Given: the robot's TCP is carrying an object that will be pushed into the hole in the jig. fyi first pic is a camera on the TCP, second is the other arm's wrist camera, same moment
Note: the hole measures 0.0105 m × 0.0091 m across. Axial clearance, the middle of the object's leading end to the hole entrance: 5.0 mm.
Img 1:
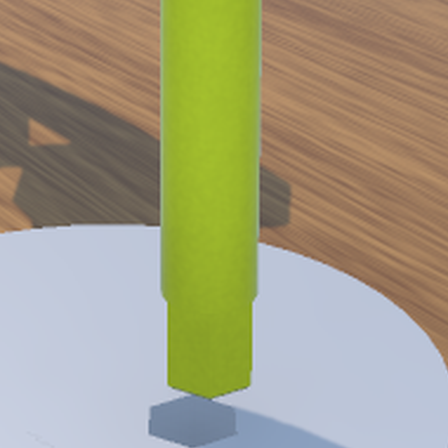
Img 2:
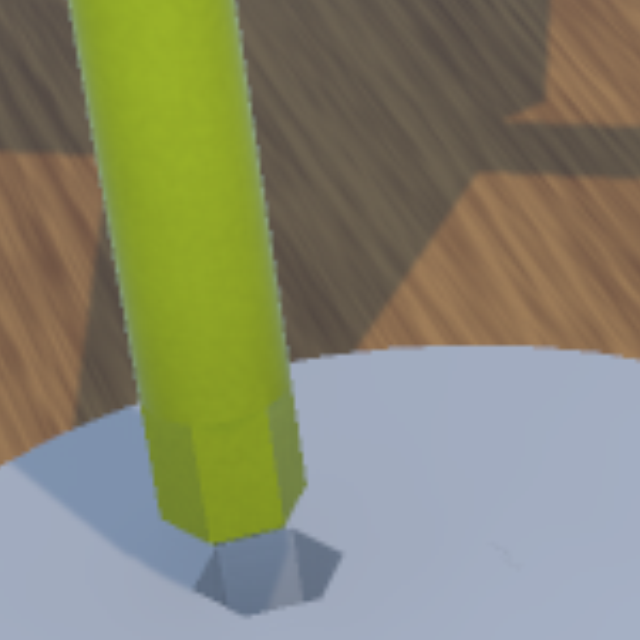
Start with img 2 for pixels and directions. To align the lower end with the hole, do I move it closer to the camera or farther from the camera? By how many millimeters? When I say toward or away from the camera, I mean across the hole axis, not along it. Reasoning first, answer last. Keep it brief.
Img 2: lower end at (235, 509), hole at (268, 571)
Img 1: lower end at (208, 377), hole at (192, 420)
Let g be the gap along the axis, d the offset away from img 2's camera, and s the offset to the right in img 2
s ≈ -1.5 mm
In img 2 it looks 4.5 mm out along the axis: 0.82 g + 0.57 d = 4.5
In img 1 it looks 4.3 mm out along the axis: 0.85 g - 0.48 d - 0.21 s = 4.3
Solving: g = 5.0 mm, d = 0.6 mm
Final answer: closer, 0.6 mm
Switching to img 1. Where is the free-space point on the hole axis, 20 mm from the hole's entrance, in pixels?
(193, 245)
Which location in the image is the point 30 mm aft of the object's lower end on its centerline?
(210, 106)
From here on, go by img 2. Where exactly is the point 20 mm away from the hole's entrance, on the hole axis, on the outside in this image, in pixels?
(228, 319)
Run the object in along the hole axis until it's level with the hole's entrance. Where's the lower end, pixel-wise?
(245, 569)
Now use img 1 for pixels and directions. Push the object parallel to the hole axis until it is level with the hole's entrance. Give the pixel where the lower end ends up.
(208, 420)
